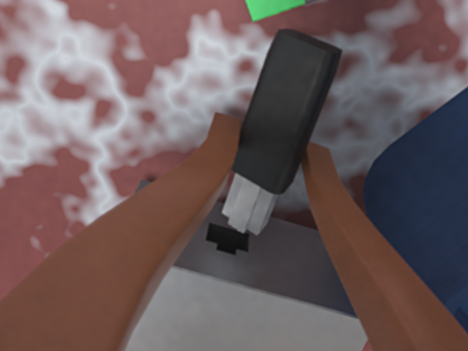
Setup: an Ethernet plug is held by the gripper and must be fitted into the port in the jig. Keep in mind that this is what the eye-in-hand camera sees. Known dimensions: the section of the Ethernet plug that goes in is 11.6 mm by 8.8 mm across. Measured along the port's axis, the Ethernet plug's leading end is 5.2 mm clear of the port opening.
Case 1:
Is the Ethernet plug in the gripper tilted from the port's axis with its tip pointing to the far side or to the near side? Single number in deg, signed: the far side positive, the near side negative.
-1

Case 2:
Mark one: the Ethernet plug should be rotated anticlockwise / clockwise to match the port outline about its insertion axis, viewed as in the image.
anticlockwise

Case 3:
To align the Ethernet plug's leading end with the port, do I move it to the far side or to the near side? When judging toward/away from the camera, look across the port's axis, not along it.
near side

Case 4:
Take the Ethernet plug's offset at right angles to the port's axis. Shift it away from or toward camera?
Toward
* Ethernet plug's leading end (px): (244, 218)
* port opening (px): (228, 237)
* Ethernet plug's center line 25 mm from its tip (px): (272, 141)
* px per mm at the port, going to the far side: 2.6
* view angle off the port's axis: 50°
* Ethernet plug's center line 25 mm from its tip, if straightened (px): (272, 142)
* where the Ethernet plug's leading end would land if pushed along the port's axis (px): (238, 233)
